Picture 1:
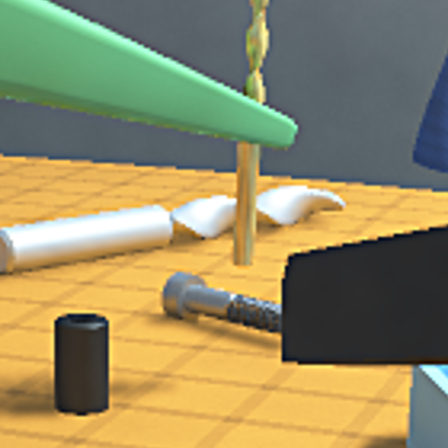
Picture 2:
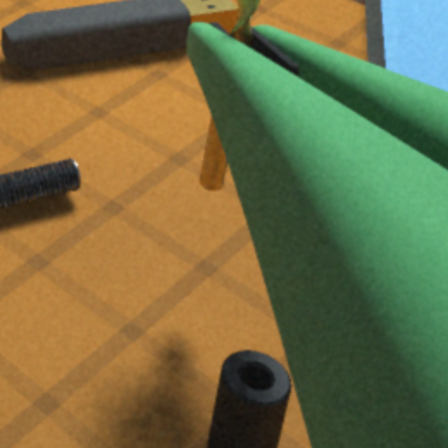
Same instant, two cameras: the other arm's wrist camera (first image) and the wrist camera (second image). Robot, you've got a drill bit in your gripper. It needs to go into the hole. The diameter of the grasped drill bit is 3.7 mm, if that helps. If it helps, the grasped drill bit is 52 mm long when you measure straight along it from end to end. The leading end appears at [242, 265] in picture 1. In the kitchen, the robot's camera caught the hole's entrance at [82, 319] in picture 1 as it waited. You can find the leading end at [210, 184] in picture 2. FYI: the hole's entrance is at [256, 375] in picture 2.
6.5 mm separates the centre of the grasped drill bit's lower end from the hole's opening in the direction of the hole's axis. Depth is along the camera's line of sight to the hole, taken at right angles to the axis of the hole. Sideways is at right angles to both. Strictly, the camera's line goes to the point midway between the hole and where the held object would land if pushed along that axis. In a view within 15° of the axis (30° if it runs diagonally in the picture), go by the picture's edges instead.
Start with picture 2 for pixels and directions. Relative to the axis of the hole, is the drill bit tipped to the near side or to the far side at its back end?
far side

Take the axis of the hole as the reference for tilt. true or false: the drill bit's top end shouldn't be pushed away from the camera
true

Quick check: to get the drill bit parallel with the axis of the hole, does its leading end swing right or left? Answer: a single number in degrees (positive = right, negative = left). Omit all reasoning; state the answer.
1

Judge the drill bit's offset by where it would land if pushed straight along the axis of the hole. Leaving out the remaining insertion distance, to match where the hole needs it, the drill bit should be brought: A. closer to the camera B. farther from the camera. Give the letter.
A

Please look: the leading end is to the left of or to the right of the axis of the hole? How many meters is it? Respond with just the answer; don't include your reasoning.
left, 0.011 m

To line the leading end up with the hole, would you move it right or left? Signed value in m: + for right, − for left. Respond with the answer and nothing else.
0.011

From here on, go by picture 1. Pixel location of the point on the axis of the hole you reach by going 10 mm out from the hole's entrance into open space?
[82, 259]

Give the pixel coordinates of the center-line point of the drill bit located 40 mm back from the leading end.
[257, 33]

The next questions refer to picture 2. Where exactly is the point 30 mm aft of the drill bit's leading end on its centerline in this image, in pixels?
[243, 18]

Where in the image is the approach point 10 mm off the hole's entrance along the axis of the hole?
[268, 321]

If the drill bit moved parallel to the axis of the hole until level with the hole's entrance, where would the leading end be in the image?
[205, 216]

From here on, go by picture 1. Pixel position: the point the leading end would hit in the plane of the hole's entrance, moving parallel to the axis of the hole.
[241, 301]

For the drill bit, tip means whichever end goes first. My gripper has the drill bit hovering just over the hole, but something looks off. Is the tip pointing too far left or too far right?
Too far left.
